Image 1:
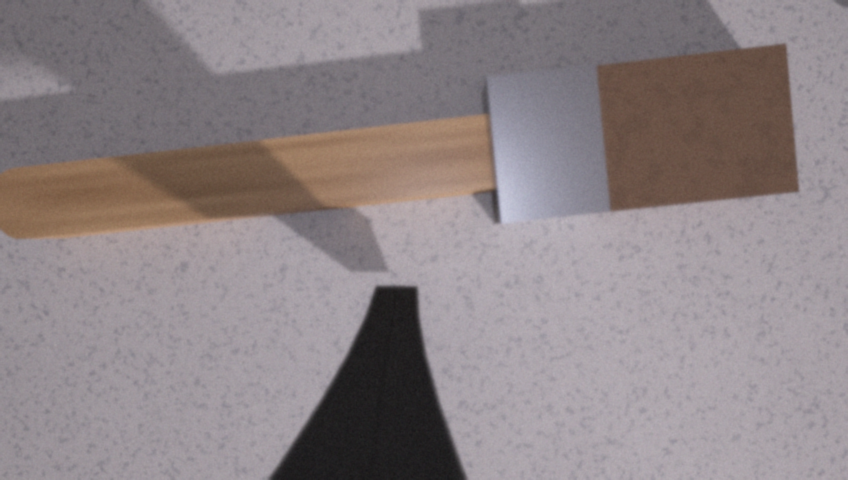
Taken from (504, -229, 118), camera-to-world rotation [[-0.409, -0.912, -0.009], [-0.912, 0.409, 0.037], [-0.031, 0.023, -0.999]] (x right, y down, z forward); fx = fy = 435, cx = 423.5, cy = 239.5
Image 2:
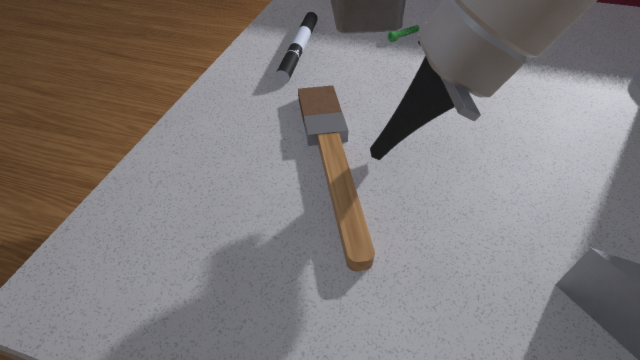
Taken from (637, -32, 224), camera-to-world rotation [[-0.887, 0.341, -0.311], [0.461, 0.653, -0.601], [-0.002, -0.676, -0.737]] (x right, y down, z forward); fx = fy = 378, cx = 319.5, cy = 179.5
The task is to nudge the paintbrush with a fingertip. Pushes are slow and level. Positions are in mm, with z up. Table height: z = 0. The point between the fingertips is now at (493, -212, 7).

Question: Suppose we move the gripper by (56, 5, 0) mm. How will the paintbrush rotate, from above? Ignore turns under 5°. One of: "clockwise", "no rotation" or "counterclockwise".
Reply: clockwise

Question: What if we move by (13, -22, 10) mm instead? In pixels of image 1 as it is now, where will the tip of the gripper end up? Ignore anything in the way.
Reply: (458, 215)
